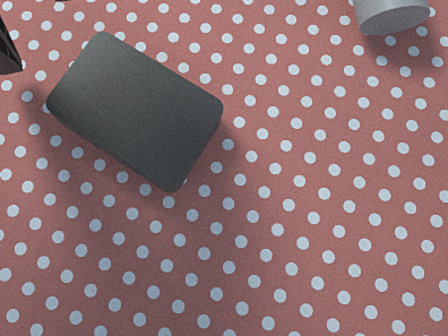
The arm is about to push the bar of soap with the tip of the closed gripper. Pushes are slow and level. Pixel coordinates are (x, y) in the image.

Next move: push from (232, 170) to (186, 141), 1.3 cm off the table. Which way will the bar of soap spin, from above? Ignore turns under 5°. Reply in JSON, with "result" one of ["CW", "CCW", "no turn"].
{"result": "no turn"}
